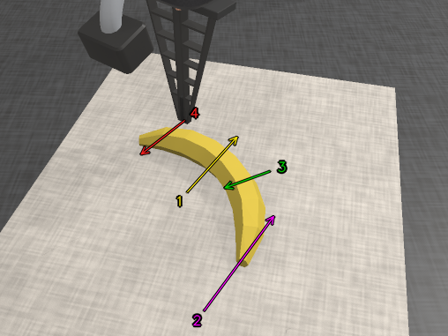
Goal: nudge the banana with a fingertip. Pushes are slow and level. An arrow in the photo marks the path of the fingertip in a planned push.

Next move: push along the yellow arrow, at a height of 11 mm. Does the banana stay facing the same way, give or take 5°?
No
